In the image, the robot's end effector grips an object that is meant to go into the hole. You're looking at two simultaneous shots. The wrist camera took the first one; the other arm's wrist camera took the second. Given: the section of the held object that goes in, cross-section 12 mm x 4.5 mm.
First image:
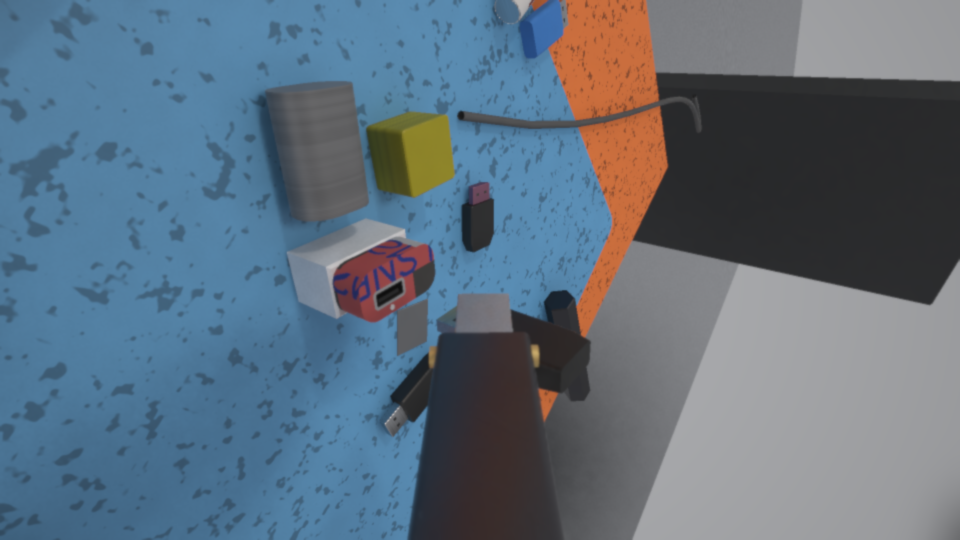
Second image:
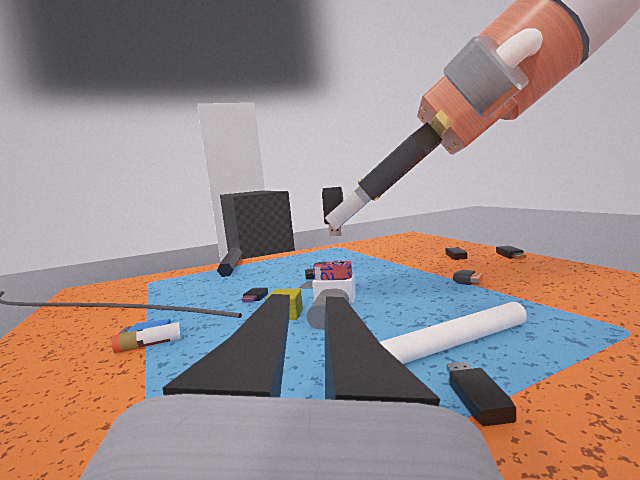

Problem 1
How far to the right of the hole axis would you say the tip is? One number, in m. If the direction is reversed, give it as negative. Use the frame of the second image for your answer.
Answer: 0.000
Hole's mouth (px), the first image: (389, 293)
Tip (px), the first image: (448, 316)
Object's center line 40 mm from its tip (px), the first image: (557, 359)
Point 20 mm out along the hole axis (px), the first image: (432, 309)
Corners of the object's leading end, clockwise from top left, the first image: (435, 319), (459, 302), (460, 314), (436, 331)
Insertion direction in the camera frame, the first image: [-0.80, -0.24, 0.55]
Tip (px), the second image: (335, 235)
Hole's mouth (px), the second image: (338, 262)
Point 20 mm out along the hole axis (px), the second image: (336, 242)
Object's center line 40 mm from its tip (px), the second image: (332, 193)
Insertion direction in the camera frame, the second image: [0.09, 0.98, 0.18]
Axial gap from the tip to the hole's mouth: 0.027 m
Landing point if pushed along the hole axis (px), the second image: (338, 262)
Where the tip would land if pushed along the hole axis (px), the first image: (390, 294)
